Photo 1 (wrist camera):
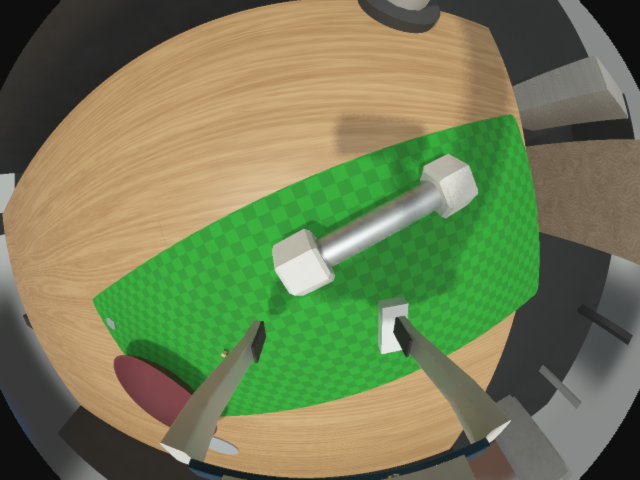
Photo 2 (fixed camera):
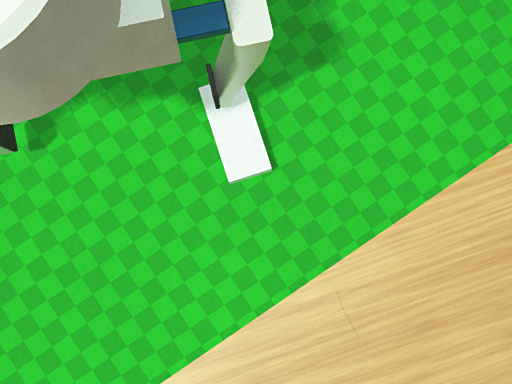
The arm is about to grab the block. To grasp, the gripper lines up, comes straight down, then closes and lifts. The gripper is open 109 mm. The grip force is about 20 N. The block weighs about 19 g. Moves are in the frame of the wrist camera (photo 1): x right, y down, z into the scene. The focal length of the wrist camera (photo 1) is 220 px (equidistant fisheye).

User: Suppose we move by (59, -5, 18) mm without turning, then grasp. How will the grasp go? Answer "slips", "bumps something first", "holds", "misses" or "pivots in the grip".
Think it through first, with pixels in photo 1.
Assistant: Open fingertips: (334, 317) and (442, 307)
Their height above the table: 12 mm
Way in: clear.
The fingers overlap it by 3 mm from their tips.
Width at the pads: 26 mm
Once gripped, the pads press on it head-on.
Weight: about 19 g
Center of mass: (392, 326), 19 mm horizontally from the middle of where it's gripped
The pads can hold that.
Answer: holds

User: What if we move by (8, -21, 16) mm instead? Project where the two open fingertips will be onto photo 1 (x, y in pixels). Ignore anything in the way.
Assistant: (276, 301) and (398, 296)

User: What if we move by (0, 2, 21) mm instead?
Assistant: (270, 322) and (387, 318)
